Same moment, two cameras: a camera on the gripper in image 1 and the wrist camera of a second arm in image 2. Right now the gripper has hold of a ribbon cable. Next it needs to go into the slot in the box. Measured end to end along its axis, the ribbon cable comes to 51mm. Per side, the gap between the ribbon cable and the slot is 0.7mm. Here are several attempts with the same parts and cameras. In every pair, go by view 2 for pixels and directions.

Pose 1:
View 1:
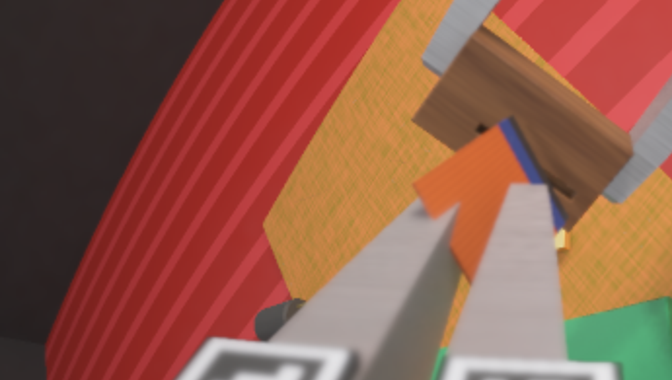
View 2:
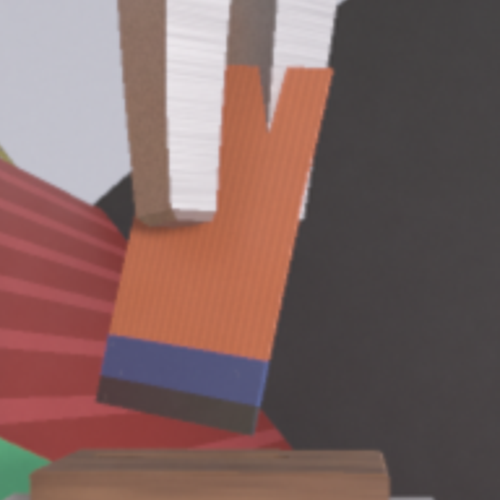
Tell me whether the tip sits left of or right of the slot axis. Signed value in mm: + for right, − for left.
-2.5

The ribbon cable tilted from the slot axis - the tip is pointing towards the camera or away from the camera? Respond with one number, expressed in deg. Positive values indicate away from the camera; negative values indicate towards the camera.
-3
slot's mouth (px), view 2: x=189, y=455

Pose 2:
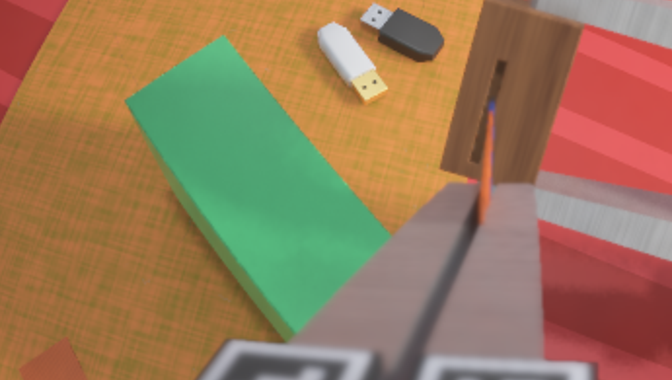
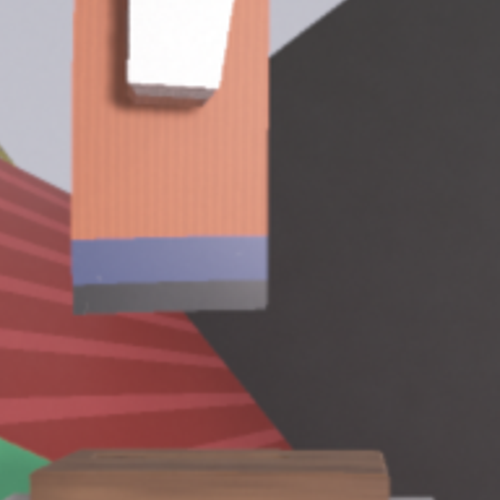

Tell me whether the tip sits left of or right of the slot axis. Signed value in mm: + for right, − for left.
-2.6

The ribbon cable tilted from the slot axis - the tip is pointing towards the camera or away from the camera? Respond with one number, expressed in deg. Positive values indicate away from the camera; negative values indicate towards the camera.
6
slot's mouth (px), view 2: x=189, y=455
